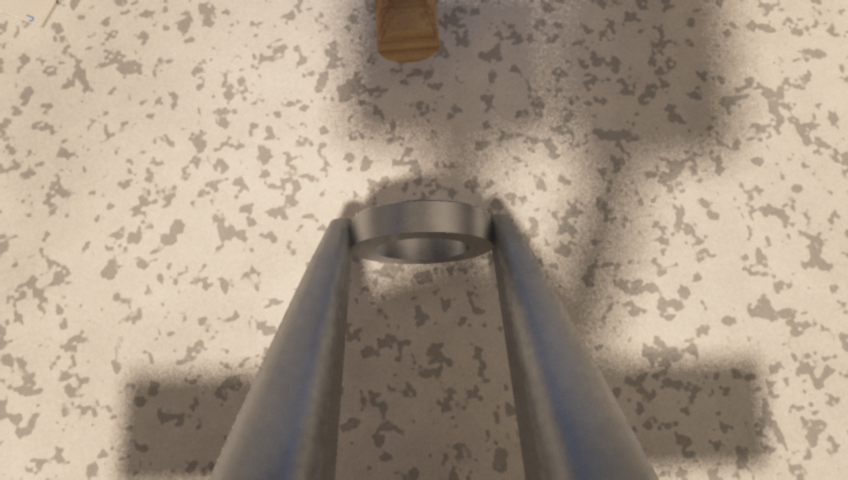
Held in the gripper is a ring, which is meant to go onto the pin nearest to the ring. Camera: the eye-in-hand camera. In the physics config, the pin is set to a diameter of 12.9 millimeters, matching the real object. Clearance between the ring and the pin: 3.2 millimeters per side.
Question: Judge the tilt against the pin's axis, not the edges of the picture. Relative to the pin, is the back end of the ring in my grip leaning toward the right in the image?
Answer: No
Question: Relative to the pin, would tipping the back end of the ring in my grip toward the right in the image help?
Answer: Yes
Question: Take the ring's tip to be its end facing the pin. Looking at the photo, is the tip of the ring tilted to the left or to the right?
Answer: To the right.
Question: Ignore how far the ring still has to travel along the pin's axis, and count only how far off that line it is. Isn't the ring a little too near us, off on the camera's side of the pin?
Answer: No
